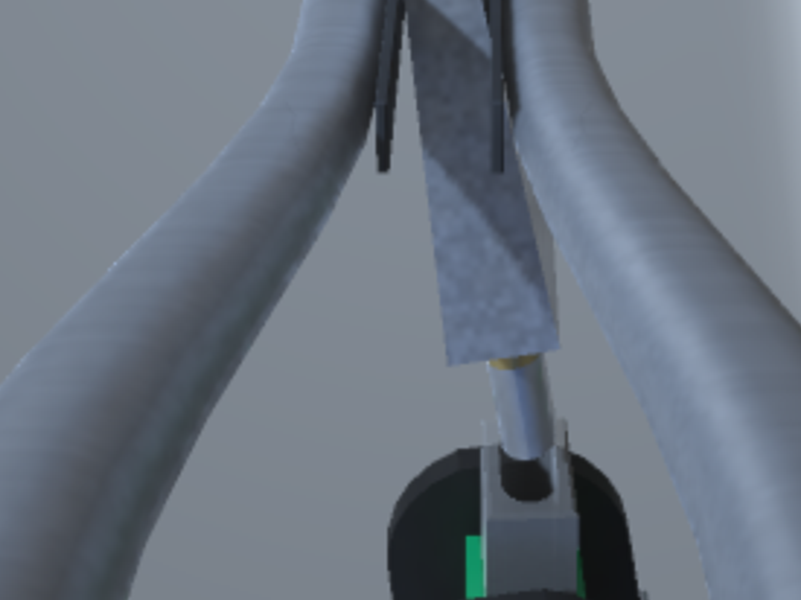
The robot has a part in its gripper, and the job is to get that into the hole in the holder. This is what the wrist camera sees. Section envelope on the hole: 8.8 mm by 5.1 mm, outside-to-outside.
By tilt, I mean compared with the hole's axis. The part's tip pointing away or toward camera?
toward

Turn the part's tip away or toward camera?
away

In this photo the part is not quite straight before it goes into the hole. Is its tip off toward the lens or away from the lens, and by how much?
Toward the lens, 9°

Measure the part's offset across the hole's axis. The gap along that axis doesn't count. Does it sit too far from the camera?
No.

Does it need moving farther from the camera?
Yes.

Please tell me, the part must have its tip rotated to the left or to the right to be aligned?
To the left.

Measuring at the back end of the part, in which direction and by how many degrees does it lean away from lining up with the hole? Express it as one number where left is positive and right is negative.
+10°
